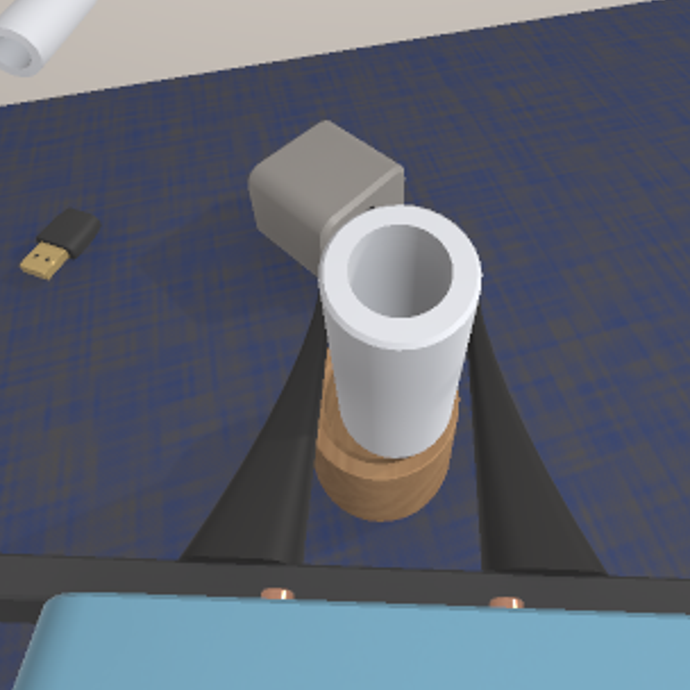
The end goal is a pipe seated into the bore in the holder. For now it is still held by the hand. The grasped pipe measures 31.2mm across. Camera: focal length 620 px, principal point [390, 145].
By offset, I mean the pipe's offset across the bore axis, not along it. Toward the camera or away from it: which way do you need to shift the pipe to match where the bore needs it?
Away

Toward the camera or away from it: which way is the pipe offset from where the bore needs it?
Toward

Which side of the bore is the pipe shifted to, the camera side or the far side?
The camera side, 1.4 mm.

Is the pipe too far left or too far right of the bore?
right

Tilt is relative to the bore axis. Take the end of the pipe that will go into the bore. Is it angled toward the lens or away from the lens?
Away from the lens
